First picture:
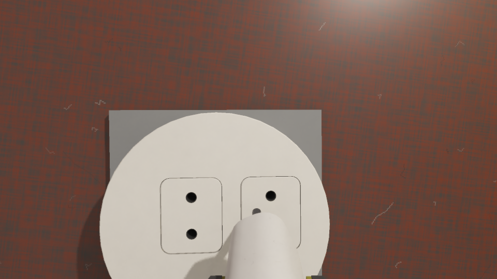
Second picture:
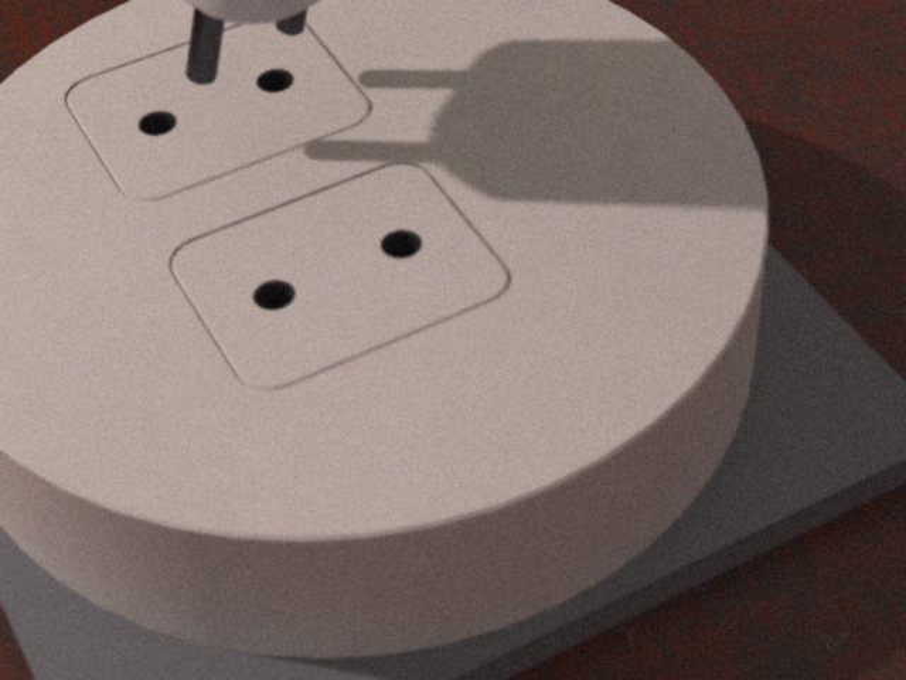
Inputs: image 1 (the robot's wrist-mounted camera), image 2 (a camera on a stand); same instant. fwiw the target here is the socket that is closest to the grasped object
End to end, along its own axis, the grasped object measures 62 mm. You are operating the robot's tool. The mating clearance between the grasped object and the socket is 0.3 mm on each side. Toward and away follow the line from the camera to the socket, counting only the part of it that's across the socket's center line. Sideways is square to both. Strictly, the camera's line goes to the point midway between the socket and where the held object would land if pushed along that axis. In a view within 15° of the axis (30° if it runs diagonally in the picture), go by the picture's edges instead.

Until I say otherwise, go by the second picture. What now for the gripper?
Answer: Swing the grasped object's rear end 14.5° to the left, pivoting on its tip. Turn it 24.2° clockwise, as seen from its rear end. Shift the grasped object 5.3 mm to the left and 3.2 mm further from the camera. Then slide it straight in.
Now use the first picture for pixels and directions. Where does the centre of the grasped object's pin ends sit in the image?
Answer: [264, 227]
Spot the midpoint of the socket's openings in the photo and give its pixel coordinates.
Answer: [270, 213]
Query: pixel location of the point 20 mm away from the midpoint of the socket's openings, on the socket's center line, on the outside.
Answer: [276, 224]
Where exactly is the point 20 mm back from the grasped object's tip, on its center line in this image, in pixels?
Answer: [265, 252]
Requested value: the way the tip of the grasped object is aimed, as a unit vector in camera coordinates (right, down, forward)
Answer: [0.02, -0.26, 0.97]
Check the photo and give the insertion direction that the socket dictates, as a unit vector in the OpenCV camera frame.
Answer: [-0.07, -0.02, 1.00]
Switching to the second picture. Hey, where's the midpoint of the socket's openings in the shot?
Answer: [217, 101]
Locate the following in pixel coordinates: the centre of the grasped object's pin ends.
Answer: [246, 52]
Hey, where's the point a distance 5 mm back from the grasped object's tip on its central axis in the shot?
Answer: [250, 24]
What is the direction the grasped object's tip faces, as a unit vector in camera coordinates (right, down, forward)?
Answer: [-0.21, 0.70, 0.69]
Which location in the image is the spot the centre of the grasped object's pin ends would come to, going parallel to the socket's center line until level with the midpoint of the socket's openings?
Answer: [254, 109]
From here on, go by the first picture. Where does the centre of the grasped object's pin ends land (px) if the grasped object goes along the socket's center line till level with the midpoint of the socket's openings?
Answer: [262, 221]
